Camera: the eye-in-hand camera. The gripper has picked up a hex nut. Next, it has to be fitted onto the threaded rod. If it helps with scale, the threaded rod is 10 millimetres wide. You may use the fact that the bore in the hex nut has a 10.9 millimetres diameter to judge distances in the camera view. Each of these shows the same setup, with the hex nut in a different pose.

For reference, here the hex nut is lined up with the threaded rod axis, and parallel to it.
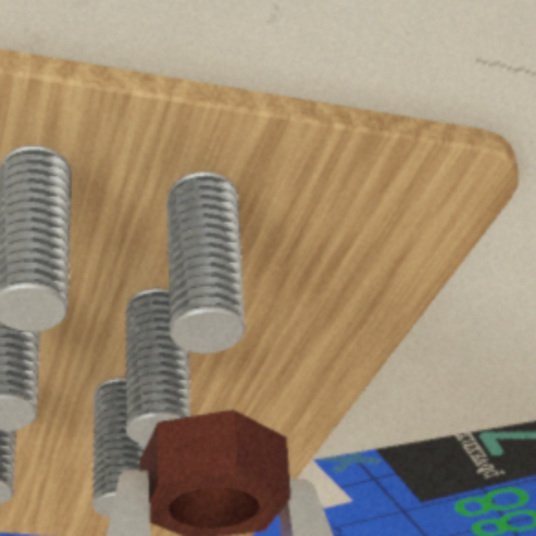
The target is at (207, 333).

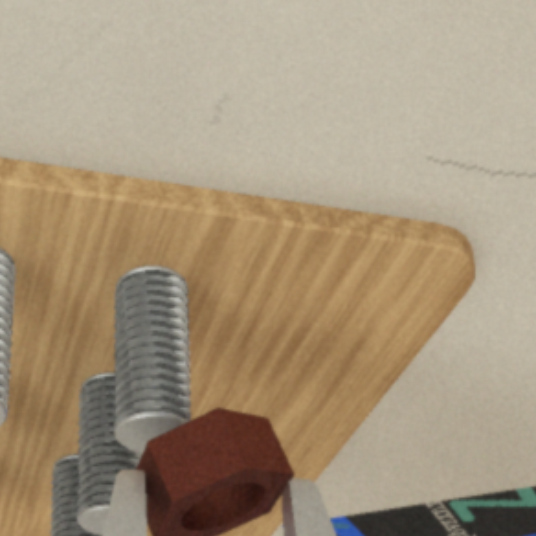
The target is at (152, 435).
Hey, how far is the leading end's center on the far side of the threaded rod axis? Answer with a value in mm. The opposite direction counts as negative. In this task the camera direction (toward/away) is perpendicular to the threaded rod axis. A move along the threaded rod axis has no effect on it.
-2
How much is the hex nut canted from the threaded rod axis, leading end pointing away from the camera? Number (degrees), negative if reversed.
-2
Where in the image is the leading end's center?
(197, 448)
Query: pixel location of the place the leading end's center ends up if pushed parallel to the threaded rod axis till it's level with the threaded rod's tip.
(197, 427)

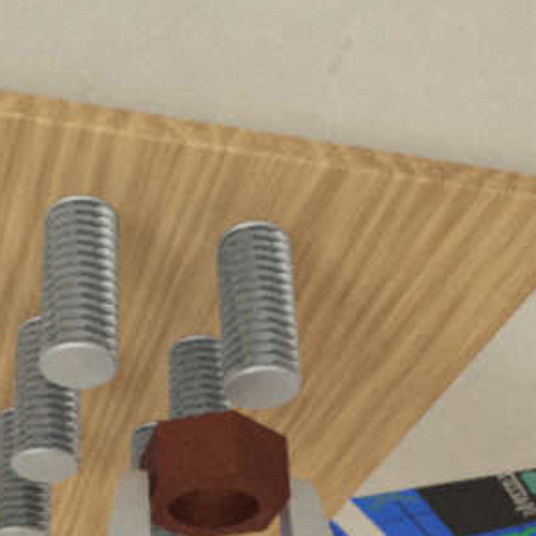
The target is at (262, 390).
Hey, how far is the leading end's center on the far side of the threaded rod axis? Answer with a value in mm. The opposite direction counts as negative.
0
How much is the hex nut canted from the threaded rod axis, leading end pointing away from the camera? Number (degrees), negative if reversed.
0
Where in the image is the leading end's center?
(211, 446)
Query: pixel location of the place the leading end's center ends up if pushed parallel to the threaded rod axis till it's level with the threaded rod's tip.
(209, 395)

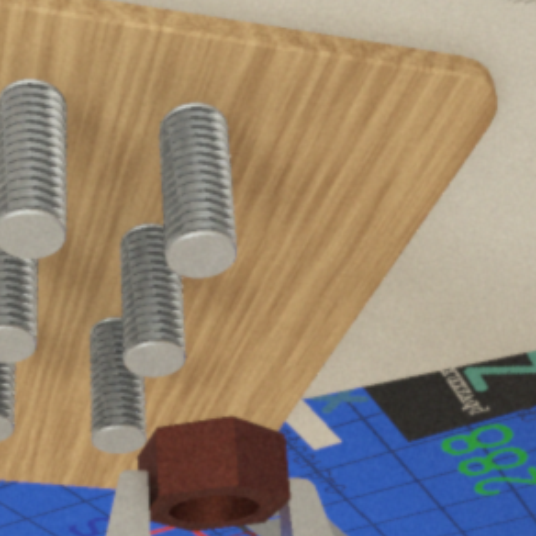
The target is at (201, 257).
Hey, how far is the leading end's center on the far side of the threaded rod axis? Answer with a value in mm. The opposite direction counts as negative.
-2
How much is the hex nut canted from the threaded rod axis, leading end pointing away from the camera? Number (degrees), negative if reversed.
-8
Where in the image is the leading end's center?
(209, 443)
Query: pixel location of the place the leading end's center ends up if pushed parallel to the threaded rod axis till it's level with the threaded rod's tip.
(197, 249)

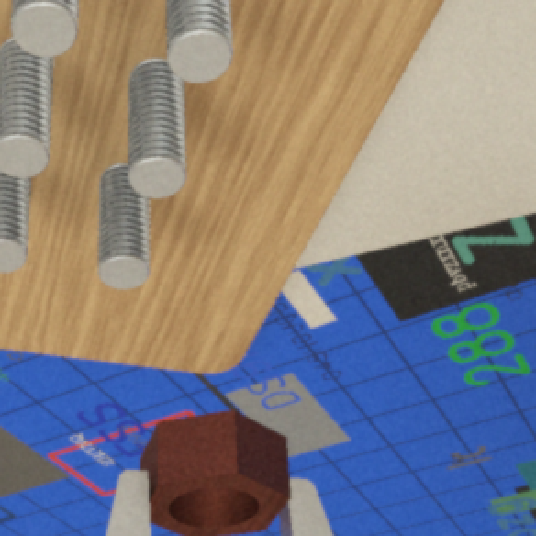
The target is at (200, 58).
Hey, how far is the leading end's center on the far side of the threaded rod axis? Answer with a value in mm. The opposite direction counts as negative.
0
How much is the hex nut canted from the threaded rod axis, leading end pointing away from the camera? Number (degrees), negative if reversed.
0
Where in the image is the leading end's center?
(211, 446)
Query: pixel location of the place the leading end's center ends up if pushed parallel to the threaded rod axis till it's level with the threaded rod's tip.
(198, 58)

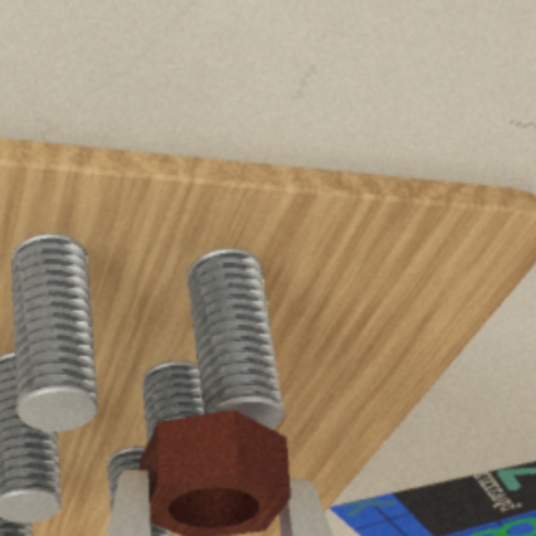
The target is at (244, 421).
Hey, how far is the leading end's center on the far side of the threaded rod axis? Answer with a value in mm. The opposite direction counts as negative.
1
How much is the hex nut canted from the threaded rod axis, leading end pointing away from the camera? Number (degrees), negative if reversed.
1
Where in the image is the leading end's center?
(211, 446)
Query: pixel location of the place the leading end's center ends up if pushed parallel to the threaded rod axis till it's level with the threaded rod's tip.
(209, 428)

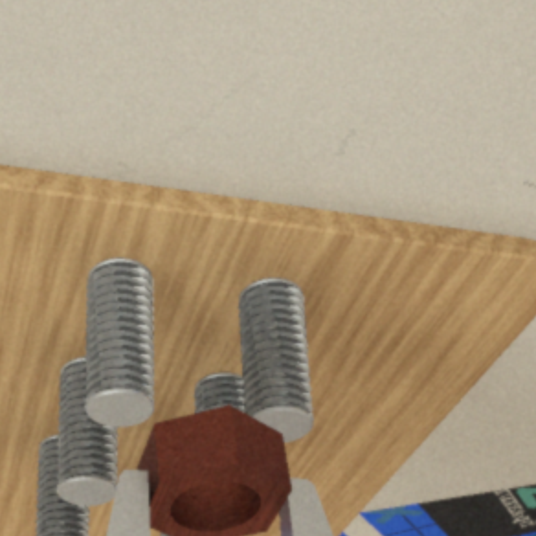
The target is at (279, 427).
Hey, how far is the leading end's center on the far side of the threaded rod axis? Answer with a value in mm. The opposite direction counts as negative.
-20
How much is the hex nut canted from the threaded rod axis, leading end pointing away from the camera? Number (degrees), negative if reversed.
6
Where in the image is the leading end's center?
(208, 449)
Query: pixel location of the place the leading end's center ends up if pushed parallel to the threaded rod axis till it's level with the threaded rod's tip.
(204, 354)
